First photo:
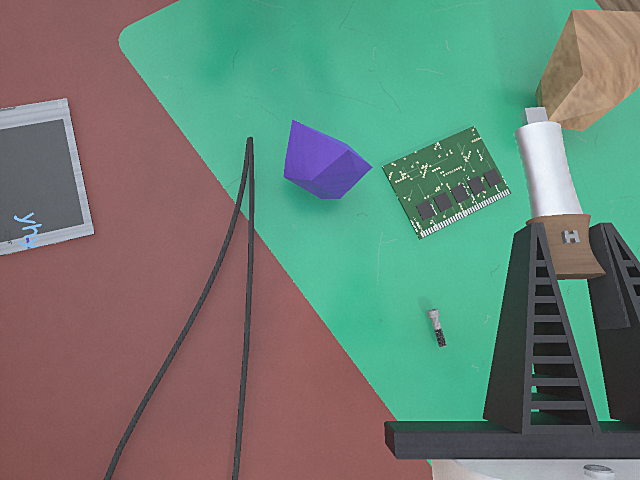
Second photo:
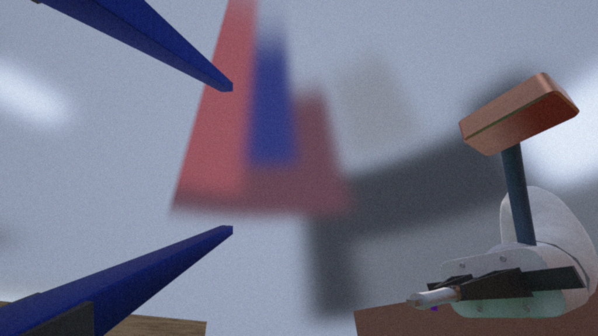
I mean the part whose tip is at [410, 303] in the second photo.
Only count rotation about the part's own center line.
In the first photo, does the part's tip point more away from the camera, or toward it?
away

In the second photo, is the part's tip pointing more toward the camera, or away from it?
toward

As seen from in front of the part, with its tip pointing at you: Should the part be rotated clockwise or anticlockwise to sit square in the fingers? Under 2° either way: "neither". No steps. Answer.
anticlockwise
